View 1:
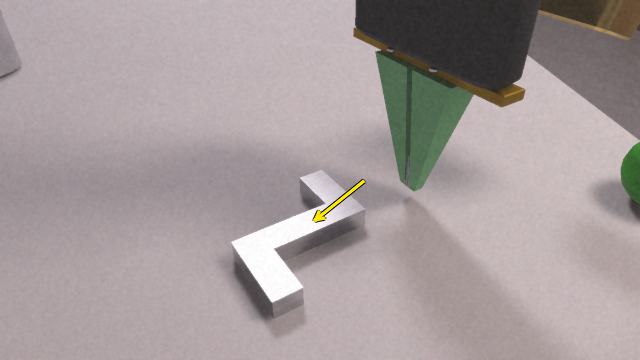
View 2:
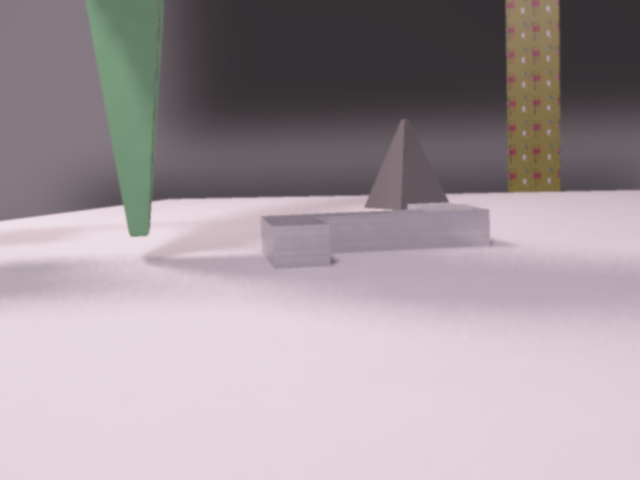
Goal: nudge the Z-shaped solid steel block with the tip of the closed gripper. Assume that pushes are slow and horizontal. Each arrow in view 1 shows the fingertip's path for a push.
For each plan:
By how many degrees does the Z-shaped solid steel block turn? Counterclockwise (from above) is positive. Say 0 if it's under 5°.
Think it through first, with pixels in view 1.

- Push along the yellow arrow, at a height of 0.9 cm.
Center of mass: (301, 233)
Path: (363, 181) to (315, 220)
The line of the push goes through the center of mass.
That leaves almost no lever to turn it.
Answer: 0
